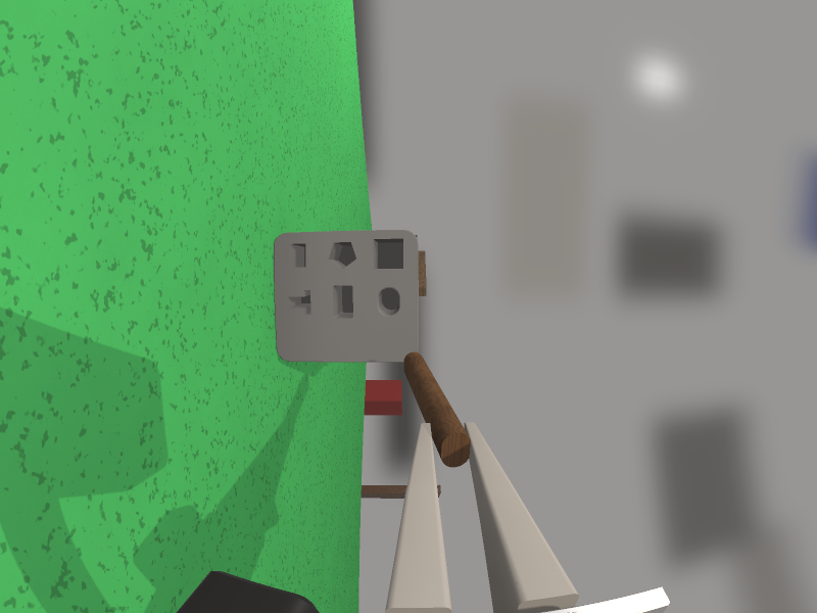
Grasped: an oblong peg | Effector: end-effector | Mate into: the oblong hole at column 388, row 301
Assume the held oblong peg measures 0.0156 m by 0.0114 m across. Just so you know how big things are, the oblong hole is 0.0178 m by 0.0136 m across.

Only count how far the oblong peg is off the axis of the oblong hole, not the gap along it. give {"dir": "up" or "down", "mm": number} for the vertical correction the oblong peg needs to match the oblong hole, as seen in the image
{"dir": "up", "mm": 33.8}
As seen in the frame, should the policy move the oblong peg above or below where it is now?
Above
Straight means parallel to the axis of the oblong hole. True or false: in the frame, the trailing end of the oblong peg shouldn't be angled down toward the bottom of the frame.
True
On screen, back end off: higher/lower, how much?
Lower, 7.8°
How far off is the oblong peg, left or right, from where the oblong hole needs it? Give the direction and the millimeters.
15.5 mm right
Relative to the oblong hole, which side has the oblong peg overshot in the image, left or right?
Right
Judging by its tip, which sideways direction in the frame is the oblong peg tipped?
Left
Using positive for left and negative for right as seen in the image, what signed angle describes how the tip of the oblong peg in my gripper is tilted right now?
9.3°
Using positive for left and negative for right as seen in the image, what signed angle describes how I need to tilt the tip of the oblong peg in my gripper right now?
-9.3°
